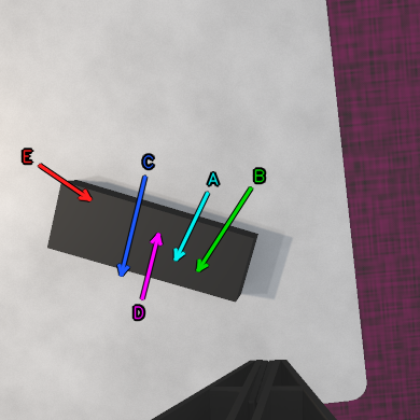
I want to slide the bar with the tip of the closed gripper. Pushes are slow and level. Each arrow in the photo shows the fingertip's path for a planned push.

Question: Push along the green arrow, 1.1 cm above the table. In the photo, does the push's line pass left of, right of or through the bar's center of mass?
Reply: Right of it

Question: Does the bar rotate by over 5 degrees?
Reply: Yes.
